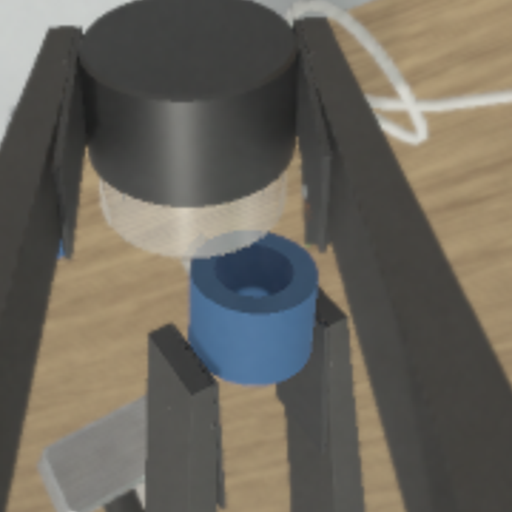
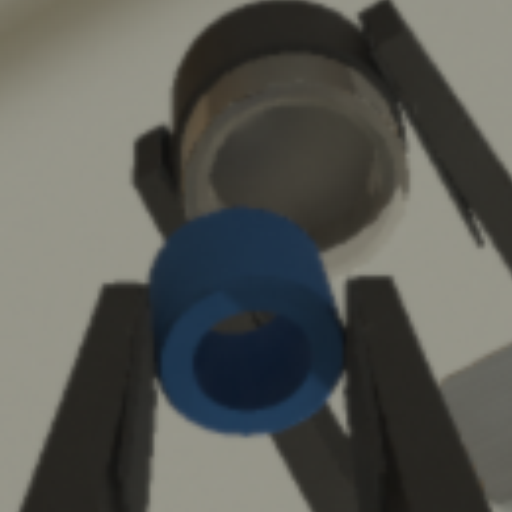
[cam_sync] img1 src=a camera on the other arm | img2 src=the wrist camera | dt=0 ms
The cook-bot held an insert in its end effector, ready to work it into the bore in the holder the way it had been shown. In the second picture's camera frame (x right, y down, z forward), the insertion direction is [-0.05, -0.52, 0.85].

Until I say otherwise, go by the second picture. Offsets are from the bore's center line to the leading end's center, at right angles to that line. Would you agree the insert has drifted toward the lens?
No
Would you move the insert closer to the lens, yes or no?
Yes
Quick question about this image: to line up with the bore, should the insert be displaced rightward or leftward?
It should be displaced rightward.
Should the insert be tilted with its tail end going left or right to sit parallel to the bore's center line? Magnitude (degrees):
3.6° left
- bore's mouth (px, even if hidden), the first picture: (193, 197)
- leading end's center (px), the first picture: (253, 269)
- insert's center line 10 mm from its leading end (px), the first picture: (251, 309)
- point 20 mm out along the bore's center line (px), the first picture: (195, 277)
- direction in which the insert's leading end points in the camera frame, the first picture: [0.01, -0.89, -0.46]
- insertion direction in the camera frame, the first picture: [-0.04, -0.86, -0.50]
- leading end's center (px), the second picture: (236, 286)
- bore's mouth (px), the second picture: (296, 190)
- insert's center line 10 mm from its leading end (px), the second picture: (244, 325)
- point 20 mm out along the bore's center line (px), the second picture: (308, 254)
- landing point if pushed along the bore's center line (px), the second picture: (230, 225)
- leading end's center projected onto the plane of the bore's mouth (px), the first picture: (254, 195)
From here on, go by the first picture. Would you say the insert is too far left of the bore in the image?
No
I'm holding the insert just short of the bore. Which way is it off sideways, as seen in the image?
Right.
